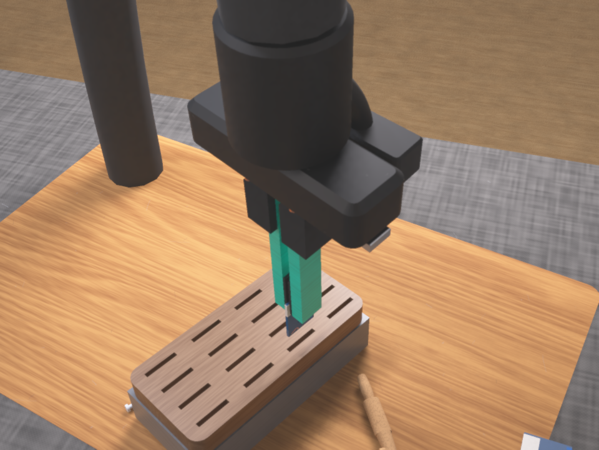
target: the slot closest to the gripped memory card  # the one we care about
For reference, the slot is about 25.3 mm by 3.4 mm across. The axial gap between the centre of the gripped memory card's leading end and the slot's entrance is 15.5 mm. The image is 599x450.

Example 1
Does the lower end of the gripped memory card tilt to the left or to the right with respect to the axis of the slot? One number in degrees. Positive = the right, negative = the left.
0

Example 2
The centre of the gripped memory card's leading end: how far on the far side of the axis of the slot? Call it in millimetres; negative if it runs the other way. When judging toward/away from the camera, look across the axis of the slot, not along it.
-1

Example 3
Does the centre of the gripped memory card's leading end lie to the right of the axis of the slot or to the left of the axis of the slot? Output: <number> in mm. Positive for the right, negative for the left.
0

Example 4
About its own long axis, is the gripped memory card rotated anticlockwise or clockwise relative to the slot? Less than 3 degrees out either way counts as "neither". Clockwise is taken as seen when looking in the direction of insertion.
neither
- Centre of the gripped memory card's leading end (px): (300, 326)
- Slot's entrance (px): (301, 340)
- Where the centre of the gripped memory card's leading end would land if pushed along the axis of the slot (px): (301, 340)
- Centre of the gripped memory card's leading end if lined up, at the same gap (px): (300, 325)
